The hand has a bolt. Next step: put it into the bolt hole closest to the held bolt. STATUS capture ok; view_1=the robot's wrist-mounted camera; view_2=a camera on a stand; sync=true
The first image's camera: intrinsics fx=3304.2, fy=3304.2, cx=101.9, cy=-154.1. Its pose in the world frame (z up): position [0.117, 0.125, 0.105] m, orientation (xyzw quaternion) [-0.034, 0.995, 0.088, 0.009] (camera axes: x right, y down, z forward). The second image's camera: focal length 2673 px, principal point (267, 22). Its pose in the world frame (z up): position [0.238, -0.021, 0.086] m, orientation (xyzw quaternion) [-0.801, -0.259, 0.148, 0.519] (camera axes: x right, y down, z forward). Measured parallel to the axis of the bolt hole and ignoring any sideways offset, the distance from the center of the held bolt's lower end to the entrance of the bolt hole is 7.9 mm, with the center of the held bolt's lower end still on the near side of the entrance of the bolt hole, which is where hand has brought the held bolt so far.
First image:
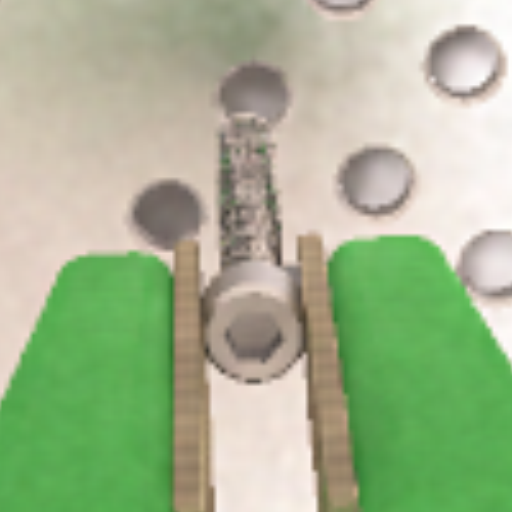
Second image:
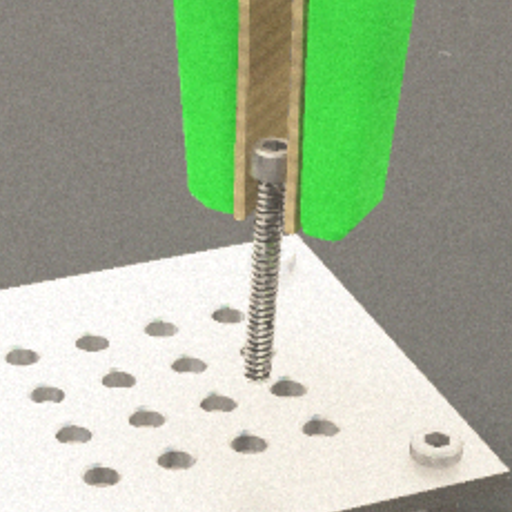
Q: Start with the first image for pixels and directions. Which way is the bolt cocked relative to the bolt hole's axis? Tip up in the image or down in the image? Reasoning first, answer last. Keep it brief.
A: Tip at (246, 139)
20 mm back along its center line: (252, 288)
If it were straight, that would be at (254, 256)
The difference has a component of 32.1 px down in the image
At about 21.44 px/mm, that's 32.1 / 21.44 = 1.5 mm
Its tail end leans asin(1.5 / 20) = 4° that way, so its tip points up in the image
Answer: up
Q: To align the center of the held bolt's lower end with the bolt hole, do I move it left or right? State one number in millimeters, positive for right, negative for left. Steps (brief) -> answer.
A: Tip at (246, 139), bolt hole at (254, 100)
Gap along the axis ≈ 7.9 mm
Pushed straight in, it lands at (243, 100)
Its miss has a component of 11.3 px left
Scale that way ≈ 18.84 px/mm
Offset = 11.3 / 18.84 = 0.6 mm
Answer: 0.6
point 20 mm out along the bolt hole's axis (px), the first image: (263, 206)
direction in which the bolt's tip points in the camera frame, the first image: [0.03, -0.25, 0.97]
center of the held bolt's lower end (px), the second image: (256, 377)
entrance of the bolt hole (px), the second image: (249, 441)
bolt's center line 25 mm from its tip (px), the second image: (275, 150)
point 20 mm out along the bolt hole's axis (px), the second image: (254, 270)
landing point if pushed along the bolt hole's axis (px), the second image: (254, 443)
